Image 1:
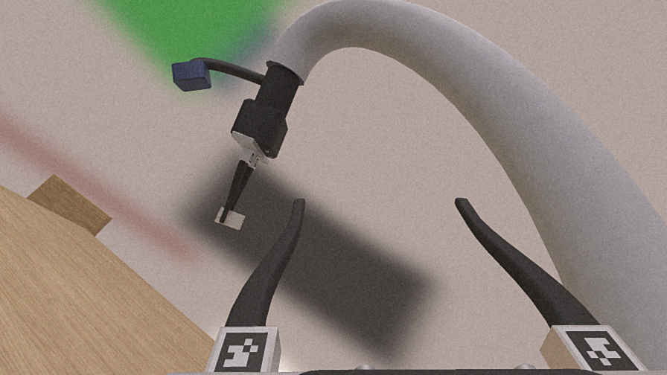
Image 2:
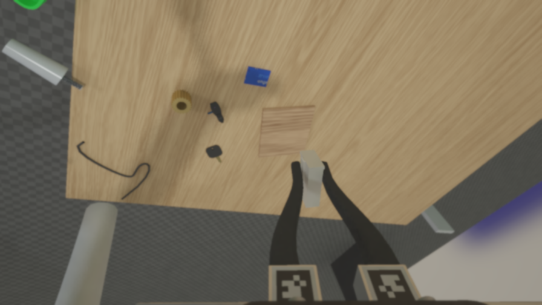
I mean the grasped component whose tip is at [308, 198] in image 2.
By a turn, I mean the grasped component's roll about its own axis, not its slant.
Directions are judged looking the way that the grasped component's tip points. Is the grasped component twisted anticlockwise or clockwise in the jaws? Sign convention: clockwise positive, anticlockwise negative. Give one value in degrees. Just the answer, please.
-9
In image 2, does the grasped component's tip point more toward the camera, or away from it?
away
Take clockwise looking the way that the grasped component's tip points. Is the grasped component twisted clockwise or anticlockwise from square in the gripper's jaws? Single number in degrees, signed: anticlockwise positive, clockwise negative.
9
